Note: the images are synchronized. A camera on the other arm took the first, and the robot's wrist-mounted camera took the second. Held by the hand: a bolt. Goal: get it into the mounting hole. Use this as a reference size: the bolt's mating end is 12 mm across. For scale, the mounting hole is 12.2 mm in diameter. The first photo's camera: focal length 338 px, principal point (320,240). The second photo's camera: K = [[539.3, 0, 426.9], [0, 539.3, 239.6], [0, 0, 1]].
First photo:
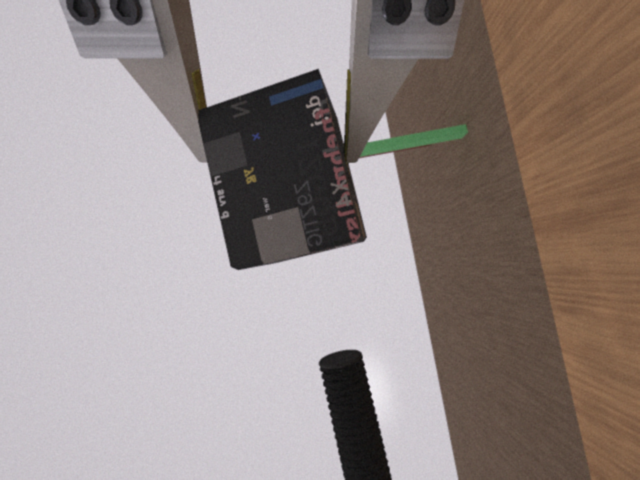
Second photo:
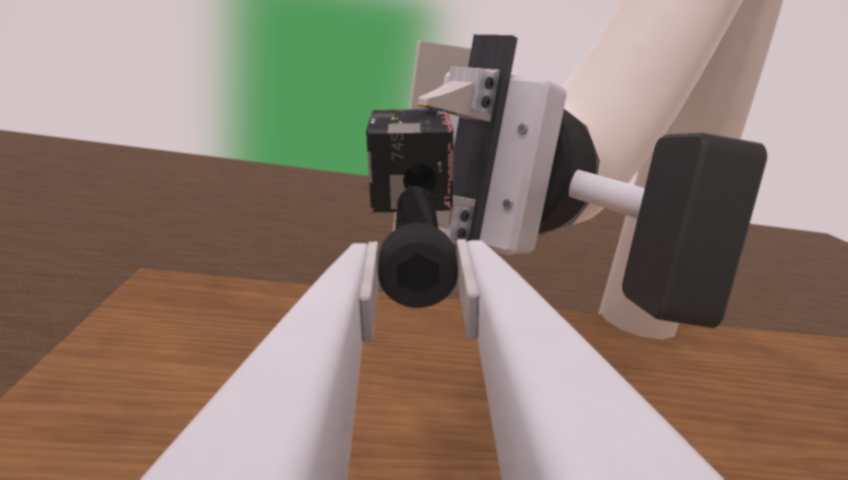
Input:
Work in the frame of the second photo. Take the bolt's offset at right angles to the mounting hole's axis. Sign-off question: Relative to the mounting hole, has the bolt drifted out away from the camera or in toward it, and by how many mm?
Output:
In toward the camera, 1 mm
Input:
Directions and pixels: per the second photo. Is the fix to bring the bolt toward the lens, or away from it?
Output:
Away from the lens, 1 mm.
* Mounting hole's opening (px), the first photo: (317,251)
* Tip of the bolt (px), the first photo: (339,356)
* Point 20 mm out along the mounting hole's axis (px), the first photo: (336,329)
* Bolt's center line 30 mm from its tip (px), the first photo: (367,474)
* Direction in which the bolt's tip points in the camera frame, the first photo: [-0.23, -0.97, 0.05]
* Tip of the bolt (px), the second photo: (415,204)
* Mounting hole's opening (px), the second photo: (420,180)
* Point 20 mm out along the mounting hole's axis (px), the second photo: (421,199)
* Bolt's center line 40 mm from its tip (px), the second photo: (417,258)
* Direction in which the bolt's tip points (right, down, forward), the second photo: [-0.03, -0.39, 0.92]
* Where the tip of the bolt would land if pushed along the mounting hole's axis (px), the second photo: (414,177)
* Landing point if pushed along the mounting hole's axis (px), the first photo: (315,252)
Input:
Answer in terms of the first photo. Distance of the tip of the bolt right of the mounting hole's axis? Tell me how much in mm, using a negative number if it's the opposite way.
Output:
-1
